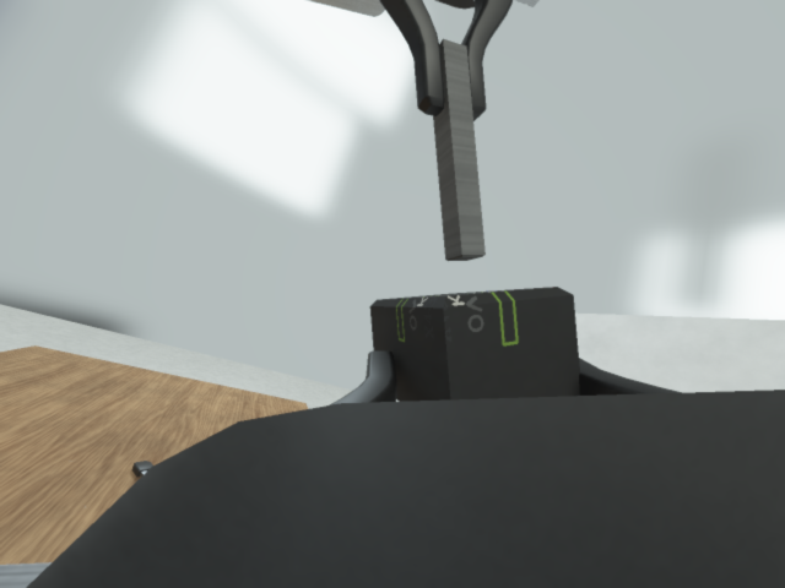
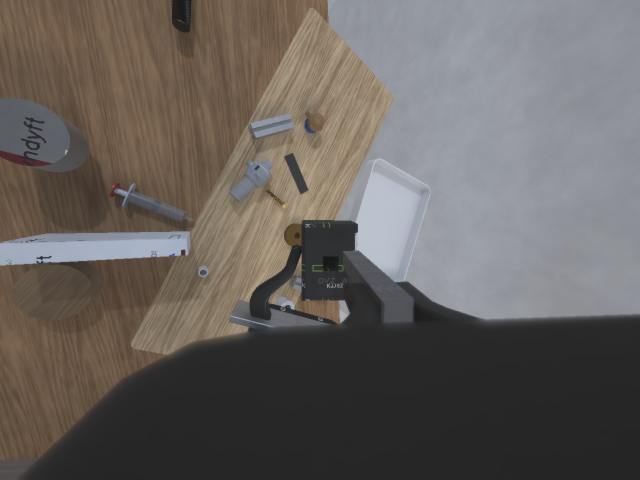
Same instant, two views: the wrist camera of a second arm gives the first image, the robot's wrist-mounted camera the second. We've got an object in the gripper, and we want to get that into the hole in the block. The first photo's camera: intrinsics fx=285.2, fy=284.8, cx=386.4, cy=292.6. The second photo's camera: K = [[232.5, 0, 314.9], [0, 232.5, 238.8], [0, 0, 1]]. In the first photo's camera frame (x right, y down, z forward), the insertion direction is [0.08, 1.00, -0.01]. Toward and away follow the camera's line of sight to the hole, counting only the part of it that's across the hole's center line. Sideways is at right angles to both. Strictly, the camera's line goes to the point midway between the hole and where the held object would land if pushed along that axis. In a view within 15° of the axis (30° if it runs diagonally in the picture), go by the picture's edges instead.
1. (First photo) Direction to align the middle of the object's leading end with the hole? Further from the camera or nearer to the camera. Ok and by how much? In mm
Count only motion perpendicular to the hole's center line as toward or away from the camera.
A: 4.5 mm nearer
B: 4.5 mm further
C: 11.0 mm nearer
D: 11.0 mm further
C
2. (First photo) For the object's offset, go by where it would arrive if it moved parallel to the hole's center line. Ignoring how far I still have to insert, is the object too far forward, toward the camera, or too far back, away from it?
It's too far back.
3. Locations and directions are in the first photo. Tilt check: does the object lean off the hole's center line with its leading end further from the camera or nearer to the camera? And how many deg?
Nearer, 1°
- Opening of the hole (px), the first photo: (451, 294)
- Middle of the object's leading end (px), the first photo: (465, 259)
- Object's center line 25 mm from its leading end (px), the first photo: (458, 184)
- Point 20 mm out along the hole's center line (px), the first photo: (445, 226)
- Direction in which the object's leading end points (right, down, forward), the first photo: [0.08, 1.00, -0.03]
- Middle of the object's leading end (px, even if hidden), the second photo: (350, 258)
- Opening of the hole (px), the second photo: (330, 263)
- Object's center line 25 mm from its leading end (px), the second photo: (360, 270)
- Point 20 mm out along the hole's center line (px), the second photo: (334, 273)
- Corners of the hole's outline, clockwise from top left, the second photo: (322, 256), (338, 256), (337, 271), (322, 271)
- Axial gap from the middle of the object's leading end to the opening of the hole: 11.0 mm
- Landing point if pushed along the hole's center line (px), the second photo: (347, 254)
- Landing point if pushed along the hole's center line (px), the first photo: (467, 292)
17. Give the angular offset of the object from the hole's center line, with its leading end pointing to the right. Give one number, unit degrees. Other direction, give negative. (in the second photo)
-1
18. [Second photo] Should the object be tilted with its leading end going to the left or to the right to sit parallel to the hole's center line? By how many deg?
Right, 1°
